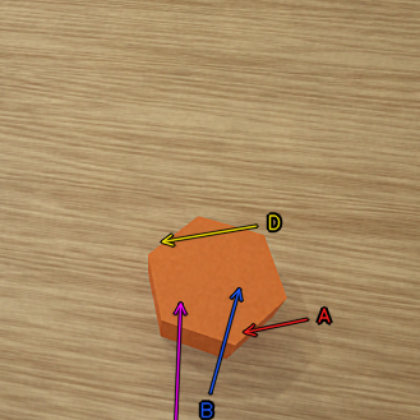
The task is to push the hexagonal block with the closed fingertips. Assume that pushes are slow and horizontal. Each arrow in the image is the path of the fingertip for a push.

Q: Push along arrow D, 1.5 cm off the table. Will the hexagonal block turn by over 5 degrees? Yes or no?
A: Yes
